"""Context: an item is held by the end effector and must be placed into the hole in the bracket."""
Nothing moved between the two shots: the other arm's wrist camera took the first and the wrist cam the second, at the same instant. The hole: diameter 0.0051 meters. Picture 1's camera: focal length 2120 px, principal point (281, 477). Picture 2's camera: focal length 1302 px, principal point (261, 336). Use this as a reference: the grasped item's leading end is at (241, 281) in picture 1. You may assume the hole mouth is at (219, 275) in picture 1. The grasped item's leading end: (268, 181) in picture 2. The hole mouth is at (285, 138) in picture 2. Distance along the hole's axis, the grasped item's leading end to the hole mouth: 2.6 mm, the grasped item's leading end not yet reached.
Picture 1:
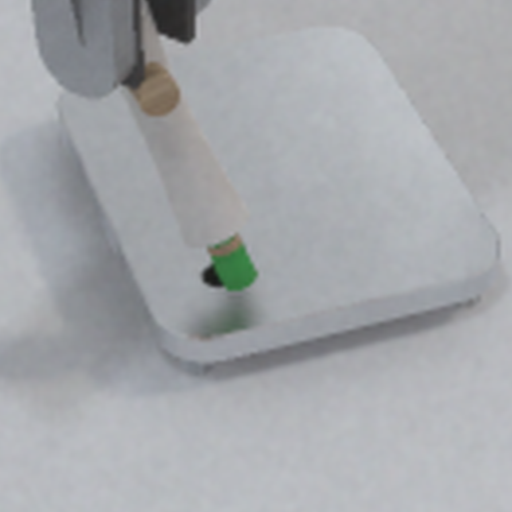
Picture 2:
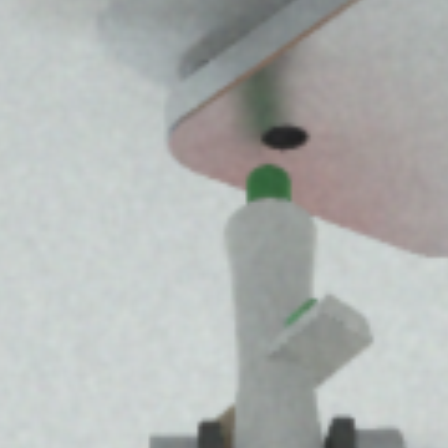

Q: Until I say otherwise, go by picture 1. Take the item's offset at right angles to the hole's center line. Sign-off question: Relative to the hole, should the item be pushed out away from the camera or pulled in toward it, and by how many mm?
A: Out away from the camera, 4 mm
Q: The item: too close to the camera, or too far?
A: Too close
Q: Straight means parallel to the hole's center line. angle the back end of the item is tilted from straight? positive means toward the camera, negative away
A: -11°
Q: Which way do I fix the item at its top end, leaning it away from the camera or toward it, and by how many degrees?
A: Toward the camera, 11°
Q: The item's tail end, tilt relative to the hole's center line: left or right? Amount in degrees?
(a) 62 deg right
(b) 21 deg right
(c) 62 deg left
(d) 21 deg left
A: d
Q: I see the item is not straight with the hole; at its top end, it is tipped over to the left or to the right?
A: It is tipped to the left.
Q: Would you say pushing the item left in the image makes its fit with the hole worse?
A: No
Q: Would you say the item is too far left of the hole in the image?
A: No
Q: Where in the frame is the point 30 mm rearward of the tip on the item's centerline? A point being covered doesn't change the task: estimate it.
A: (154, 97)
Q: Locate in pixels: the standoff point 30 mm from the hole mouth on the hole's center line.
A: (214, 103)
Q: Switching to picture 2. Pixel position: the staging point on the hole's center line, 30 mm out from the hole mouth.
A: (302, 404)
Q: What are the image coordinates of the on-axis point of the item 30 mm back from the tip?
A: (275, 378)
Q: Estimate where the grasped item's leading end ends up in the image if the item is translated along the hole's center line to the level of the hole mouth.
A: (267, 161)
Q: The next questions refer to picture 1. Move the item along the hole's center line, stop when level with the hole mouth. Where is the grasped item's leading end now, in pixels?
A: (241, 295)
